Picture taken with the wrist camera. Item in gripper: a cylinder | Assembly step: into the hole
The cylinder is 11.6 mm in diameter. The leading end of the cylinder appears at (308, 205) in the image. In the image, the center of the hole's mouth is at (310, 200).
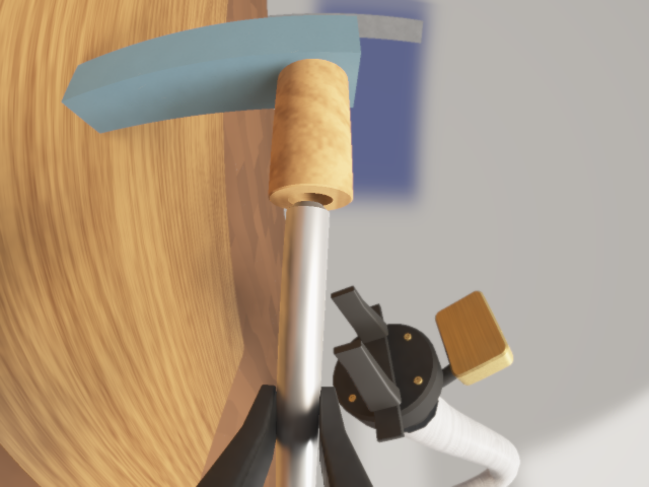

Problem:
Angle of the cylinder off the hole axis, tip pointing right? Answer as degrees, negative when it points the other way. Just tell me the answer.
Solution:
+3
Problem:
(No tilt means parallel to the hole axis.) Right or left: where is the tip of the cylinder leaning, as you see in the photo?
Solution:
right
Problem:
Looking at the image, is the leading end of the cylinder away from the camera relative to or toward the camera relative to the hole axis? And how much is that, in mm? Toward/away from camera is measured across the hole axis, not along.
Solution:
toward, 1.0 mm
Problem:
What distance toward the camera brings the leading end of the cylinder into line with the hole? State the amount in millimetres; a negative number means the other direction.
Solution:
-1.0
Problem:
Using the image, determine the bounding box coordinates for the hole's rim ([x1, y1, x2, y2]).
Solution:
[287, 192, 332, 206]
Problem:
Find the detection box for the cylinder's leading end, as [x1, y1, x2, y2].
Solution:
[294, 200, 322, 208]
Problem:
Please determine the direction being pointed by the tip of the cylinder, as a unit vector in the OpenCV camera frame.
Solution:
[0.05, -0.99, 0.16]
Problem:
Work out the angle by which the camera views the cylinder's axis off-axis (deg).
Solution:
74 degrees
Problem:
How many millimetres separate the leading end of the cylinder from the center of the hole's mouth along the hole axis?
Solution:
1.7 mm
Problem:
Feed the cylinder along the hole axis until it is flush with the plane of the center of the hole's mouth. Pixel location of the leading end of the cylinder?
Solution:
(308, 199)
